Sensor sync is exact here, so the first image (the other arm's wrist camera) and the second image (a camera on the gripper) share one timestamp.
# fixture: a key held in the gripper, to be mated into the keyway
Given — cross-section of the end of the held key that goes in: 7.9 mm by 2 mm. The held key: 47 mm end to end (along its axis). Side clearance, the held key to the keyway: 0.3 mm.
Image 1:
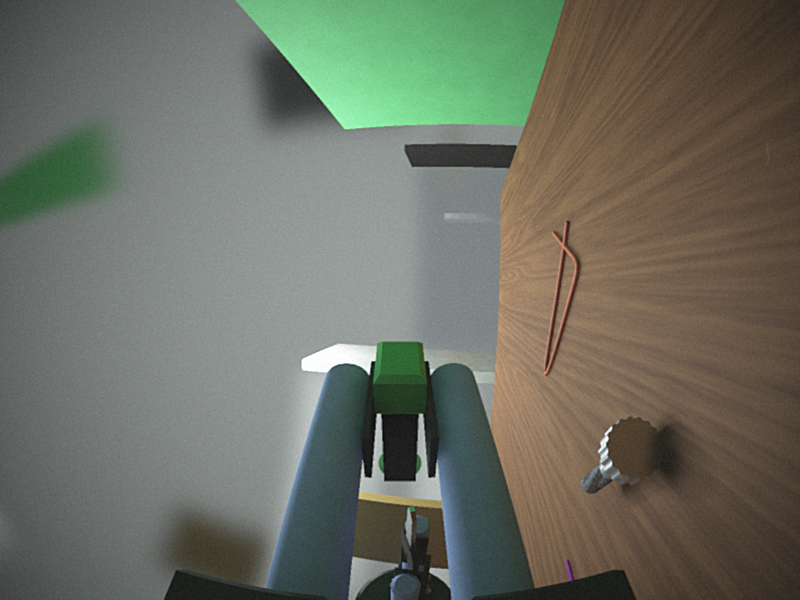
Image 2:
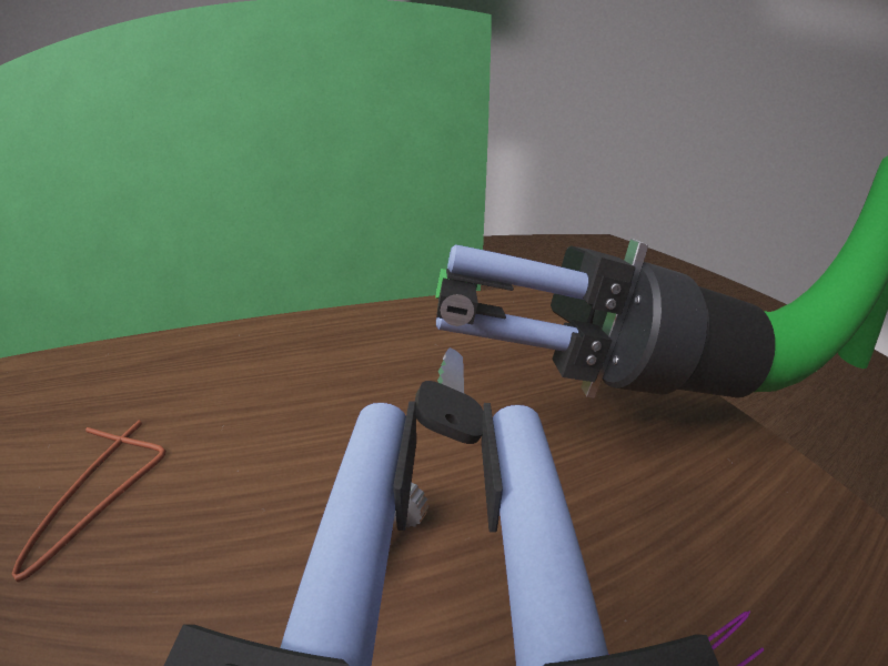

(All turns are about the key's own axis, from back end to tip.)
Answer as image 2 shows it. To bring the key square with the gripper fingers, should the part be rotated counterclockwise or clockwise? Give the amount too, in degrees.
25° counterclockwise

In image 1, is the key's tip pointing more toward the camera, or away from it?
Toward
